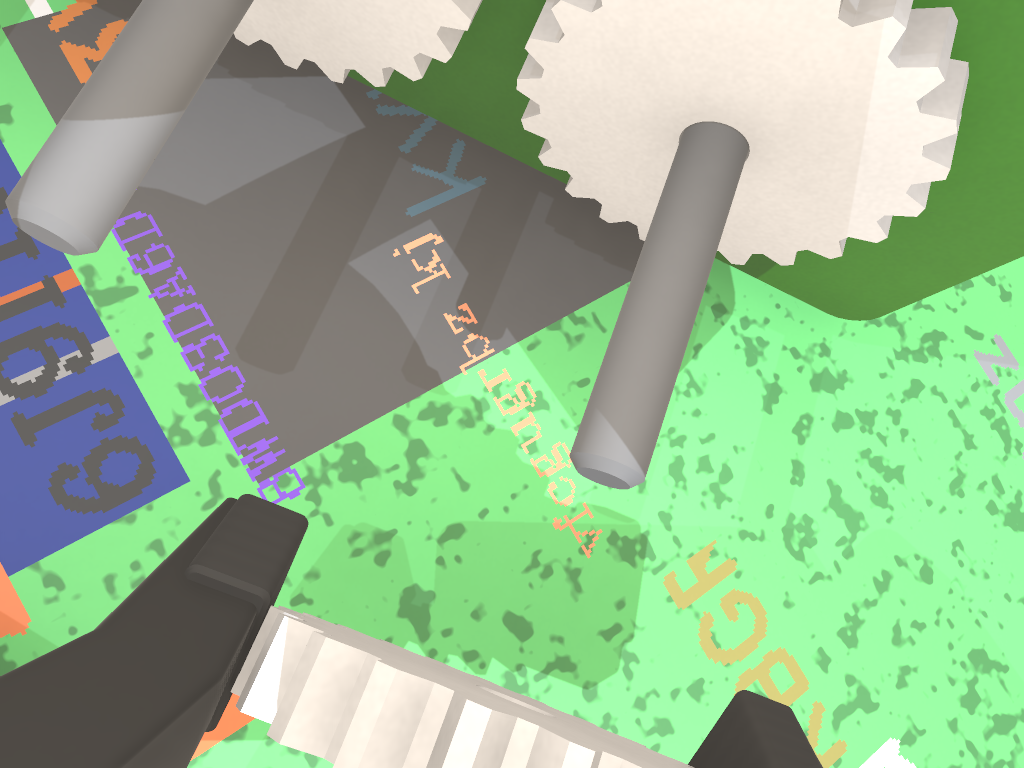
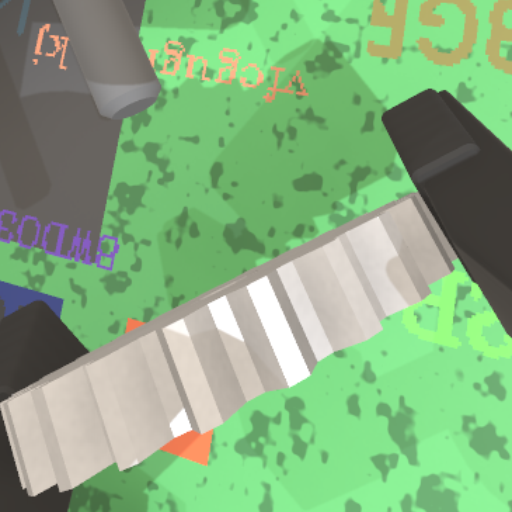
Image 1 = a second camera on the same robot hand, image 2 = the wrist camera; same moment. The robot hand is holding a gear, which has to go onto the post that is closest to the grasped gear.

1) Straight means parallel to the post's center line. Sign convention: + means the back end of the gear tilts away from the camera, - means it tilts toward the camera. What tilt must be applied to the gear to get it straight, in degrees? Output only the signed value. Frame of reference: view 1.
+1.9
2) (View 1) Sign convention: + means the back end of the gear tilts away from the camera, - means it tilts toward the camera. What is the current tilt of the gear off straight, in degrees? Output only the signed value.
-1.9
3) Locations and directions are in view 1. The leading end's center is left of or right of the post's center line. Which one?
Left
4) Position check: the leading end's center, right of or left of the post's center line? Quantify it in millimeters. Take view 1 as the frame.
Left, 1 mm
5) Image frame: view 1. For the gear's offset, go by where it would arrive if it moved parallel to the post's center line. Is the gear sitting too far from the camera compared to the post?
Yes
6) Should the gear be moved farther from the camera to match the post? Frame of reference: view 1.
No
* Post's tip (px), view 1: (603, 478)
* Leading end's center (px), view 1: (516, 701)
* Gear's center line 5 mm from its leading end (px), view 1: (499, 750)
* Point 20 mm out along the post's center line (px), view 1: (543, 656)
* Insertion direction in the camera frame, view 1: [0.35, -0.89, 0.30]
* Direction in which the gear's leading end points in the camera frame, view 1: [0.35, -0.88, 0.33]
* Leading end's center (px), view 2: (224, 287)
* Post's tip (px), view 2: (134, 108)
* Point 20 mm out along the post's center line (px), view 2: (197, 252)
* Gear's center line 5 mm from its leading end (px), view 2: (240, 327)
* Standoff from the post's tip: 25 mm
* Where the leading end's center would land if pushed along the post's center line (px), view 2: (146, 110)
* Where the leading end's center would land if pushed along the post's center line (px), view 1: (590, 481)
